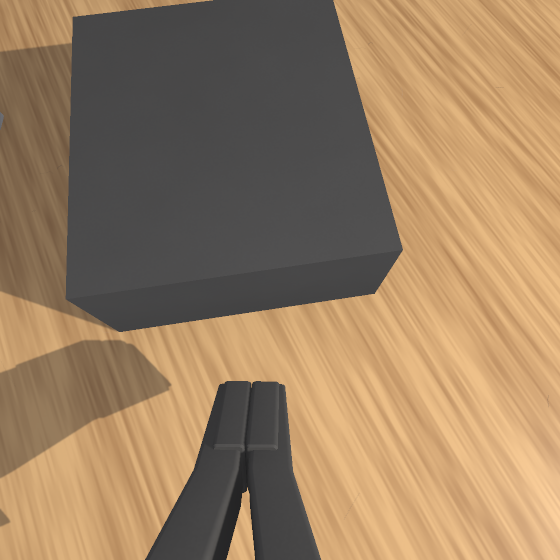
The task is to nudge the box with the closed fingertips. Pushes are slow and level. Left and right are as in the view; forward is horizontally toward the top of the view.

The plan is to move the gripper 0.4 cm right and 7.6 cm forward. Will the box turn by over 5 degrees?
Yes.

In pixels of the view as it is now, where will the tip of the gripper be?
[267, 193]

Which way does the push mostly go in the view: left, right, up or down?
up

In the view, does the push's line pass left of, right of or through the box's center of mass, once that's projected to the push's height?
Right of it

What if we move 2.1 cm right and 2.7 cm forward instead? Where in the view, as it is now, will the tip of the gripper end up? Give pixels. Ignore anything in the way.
[316, 320]
